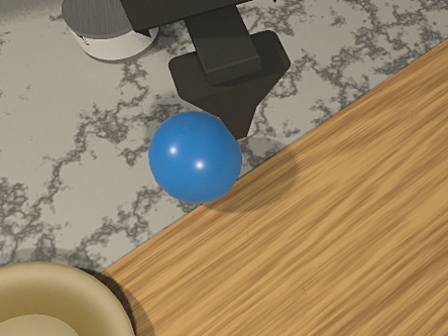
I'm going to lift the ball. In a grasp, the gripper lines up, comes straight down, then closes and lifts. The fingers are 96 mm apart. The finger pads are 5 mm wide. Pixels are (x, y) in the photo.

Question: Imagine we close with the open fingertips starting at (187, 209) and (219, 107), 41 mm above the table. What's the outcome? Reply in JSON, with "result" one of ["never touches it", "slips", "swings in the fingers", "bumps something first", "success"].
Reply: {"result": "success"}
